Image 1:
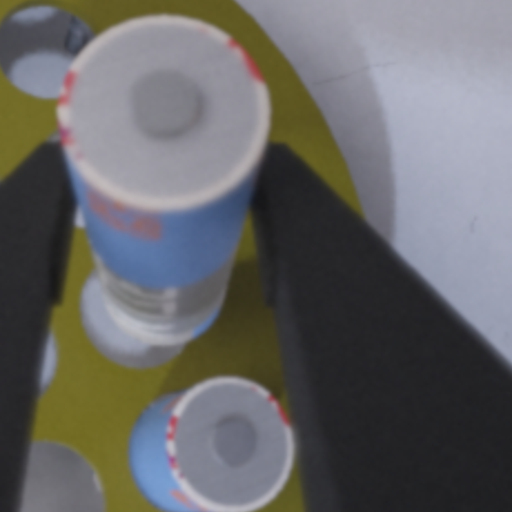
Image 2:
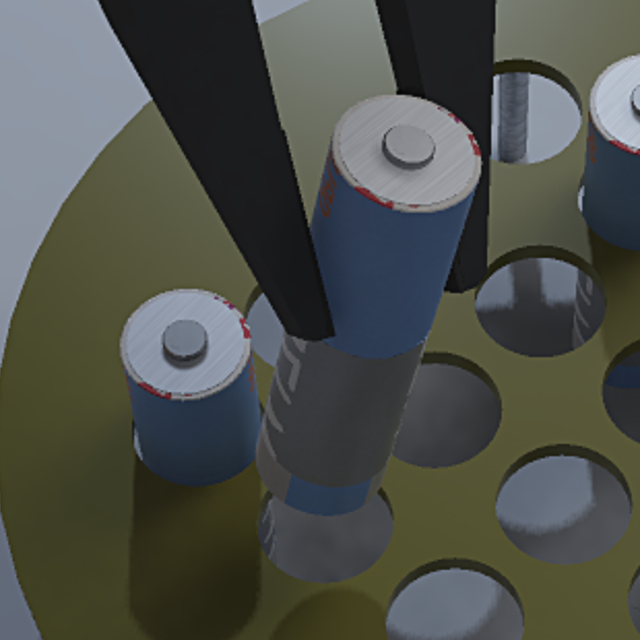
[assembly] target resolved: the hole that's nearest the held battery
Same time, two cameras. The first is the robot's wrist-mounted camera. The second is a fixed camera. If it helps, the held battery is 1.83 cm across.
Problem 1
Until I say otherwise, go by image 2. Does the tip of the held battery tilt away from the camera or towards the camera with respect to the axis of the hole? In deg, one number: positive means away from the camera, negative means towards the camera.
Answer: -5
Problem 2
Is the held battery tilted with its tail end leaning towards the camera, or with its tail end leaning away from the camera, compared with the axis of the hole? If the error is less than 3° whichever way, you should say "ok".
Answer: Away
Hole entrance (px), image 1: (139, 307)
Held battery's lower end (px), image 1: (163, 284)
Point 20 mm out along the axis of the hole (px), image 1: (167, 281)
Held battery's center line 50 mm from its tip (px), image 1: (163, 168)
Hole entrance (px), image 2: (325, 521)
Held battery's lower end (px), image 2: (319, 462)
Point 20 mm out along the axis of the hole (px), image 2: (318, 452)
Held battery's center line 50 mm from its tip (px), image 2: (384, 231)
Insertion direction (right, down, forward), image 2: [0.01, 0.41, 0.91]
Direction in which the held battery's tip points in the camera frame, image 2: [-0.20, 0.49, 0.85]
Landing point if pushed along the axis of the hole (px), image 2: (325, 522)
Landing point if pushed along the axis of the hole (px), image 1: (139, 307)
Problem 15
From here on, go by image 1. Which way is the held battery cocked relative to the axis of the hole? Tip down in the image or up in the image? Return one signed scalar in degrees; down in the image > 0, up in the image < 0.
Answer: 1
